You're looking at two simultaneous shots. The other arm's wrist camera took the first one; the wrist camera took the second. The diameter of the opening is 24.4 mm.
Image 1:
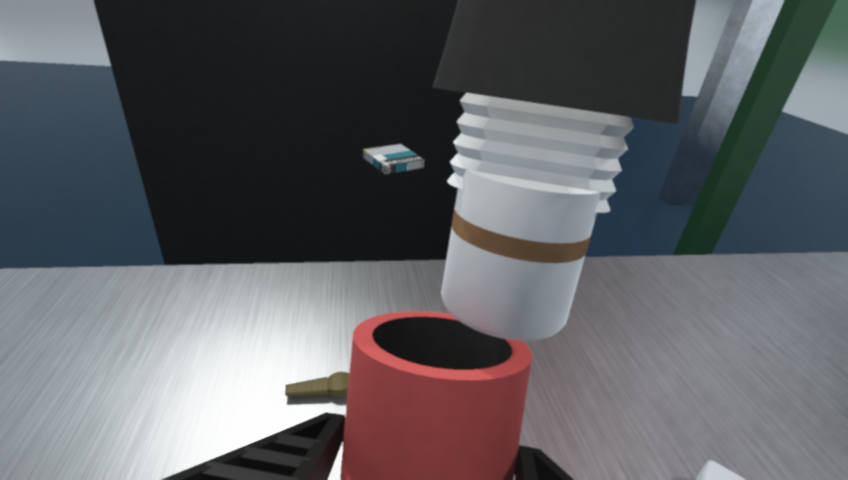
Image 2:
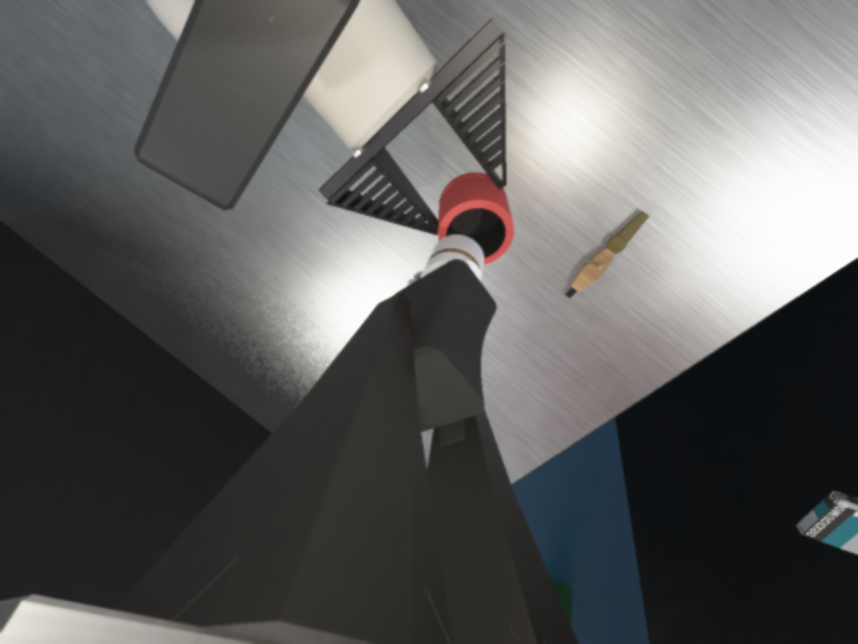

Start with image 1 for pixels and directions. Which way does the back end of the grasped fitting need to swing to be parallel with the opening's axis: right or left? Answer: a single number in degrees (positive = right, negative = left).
-3

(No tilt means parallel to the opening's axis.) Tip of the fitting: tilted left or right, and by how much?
Left by 3°

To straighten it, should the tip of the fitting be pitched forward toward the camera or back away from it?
The tip should be pitched forward toward the camera.

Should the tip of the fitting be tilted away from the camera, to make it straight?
No
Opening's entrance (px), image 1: [442, 339]
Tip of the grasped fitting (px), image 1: [502, 306]
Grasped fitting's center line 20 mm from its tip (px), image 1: [526, 193]
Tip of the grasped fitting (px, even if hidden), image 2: [457, 258]
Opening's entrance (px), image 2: [475, 235]
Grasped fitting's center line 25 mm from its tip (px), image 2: [447, 290]
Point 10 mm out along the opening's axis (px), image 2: [477, 249]
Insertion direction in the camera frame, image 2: [0.05, -0.70, 0.72]
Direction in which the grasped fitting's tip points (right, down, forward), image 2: [0.23, -0.59, 0.78]
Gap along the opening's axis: 7 mm
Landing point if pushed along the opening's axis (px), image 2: [457, 248]
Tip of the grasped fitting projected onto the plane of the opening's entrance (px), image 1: [496, 346]
